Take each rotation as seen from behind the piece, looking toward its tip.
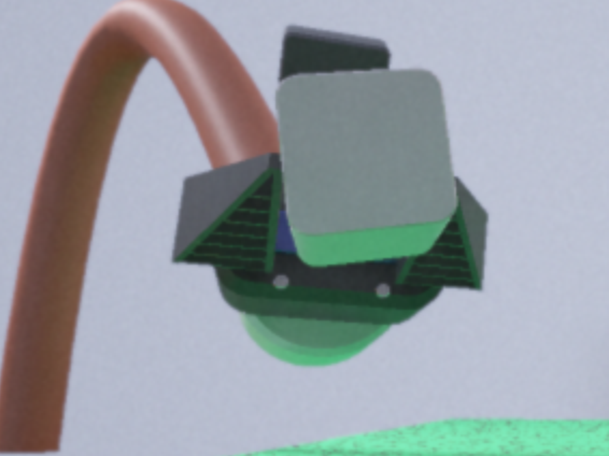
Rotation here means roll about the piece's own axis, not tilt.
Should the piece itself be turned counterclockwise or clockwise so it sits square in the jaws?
counterclockwise
